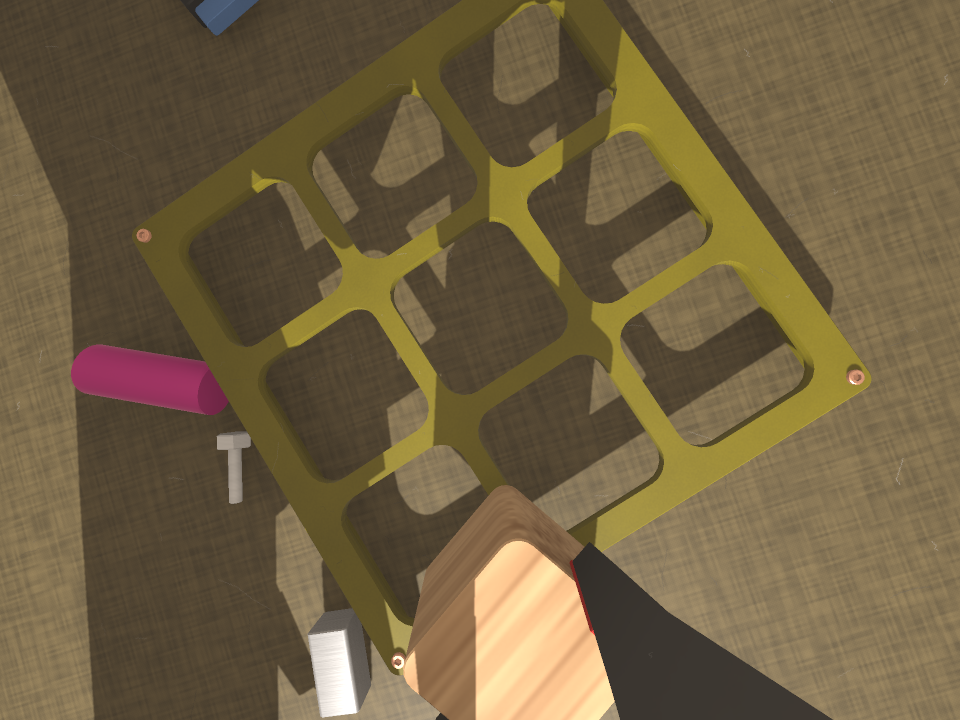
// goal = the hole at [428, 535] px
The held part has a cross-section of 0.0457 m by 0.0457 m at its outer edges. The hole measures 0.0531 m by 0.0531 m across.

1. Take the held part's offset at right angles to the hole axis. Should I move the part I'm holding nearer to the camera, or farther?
I should move it nearer.
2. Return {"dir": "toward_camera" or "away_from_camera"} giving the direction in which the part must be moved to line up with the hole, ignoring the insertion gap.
{"dir": "toward_camera"}
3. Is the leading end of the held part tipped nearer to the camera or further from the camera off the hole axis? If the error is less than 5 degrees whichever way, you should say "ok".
ok
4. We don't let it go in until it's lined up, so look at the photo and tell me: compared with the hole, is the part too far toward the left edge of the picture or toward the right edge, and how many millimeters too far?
Toward the right edge, 31.3 mm
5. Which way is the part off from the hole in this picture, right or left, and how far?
Right, 31.3 mm
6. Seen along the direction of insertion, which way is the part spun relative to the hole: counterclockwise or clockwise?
It's spun counterclockwise.
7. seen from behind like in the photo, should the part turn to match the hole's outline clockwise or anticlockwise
clockwise
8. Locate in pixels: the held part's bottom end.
[510, 570]
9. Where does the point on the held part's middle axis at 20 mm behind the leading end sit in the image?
[516, 602]
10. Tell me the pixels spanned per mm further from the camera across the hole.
2.7
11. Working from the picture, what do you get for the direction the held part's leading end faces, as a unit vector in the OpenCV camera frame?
[-0.01, 0.00, 1.00]
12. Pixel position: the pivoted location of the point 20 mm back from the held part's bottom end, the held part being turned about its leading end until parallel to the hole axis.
[510, 600]
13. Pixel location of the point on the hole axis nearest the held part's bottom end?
[425, 541]
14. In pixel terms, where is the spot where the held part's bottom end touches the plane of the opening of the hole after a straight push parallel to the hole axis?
[510, 562]
